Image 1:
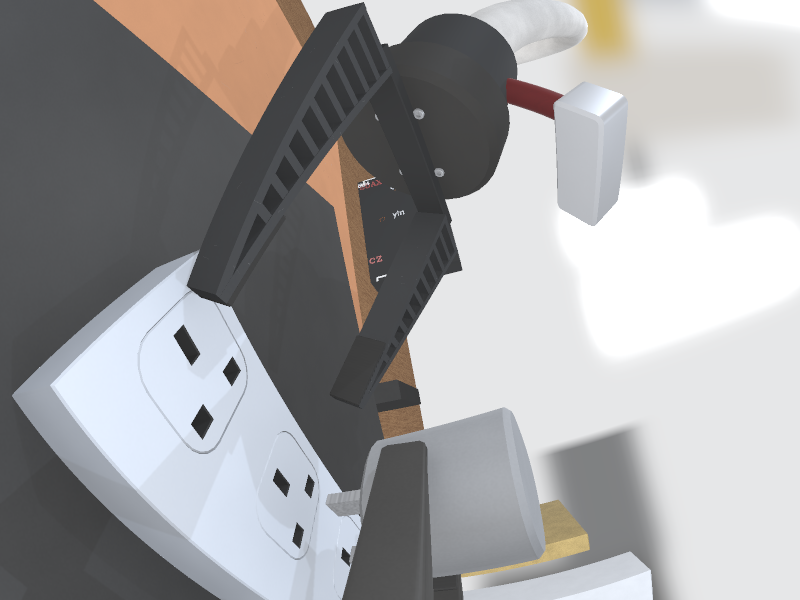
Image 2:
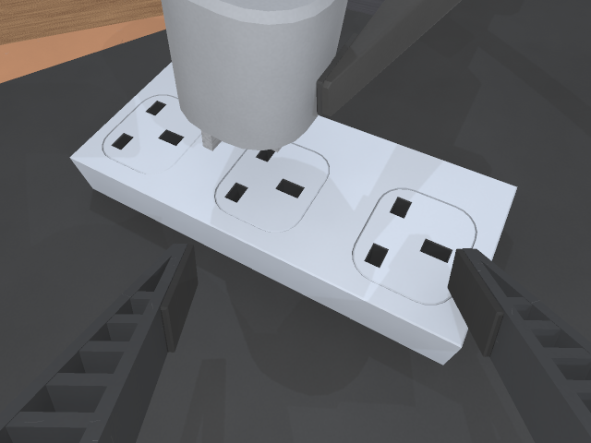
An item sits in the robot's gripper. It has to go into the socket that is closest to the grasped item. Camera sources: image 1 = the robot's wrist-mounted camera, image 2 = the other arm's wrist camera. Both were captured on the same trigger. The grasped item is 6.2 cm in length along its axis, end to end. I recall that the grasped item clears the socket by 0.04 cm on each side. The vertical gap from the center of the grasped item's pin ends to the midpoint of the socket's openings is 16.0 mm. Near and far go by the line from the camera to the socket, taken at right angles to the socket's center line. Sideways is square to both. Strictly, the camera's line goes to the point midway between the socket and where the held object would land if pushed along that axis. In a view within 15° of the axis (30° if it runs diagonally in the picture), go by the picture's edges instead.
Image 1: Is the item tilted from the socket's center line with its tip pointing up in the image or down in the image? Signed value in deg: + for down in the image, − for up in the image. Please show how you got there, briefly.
Tip at (343, 516)
50 mm back along its center line: (489, 491)
If it were straight, that would be at (493, 495)
The difference has a component of 5.6 px up in the image
At about 3.16 px/mm, that's 5.6 / 3.16 = 1.8 mm
Its tail end leans asin(1.8 / 50) = 2° that way, so its tip points down in the image
Answer: 2
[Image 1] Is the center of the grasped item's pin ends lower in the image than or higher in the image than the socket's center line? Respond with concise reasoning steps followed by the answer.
Tip at (343, 516), socket at (292, 495)
Gap along the axis ≈ 16.0 mm
Pushed straight in, it lands at (301, 519)
Its miss has a component of 24.3 px down in the image
Scale that way ≈ 2.77 px/mm
Offset = 24.3 / 2.77 = 8.8 mm
Answer: lower
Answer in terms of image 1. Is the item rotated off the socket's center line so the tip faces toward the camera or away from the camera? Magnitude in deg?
away, 8°
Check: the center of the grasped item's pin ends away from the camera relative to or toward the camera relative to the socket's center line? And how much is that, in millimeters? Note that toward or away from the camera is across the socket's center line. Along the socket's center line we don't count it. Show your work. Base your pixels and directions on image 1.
Image 1: tip at (343, 516), socket at (292, 495)
Image 2: tip at (252, 136), socket at (272, 180)
Let g be the gap along the axis, d the offset away from image 1's camera, and s the offset downward in image 1
s ≈ 8.8 mm
In image 1 it looks 16.4 mm out along the axis: 0.87 g + 0.5 d - 0.02 s = 16.4
In image 2 it looks -5.0 mm across the axis (right is positive): -1.0 d + 0.03 s = -5.0
Solving: g = 16.0 mm, d = 5.3 mm
Answer: away, 5.3 mm
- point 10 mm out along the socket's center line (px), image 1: (317, 493)
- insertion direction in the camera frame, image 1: [-0.96, 0.24, 0.16]
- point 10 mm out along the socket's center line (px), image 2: (270, 164)
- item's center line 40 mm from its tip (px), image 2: (255, 37)
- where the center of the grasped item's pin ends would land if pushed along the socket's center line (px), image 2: (257, 164)
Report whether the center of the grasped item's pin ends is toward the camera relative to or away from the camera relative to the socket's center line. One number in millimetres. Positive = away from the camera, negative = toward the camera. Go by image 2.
9.1
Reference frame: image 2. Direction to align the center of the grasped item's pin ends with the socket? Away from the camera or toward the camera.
toward
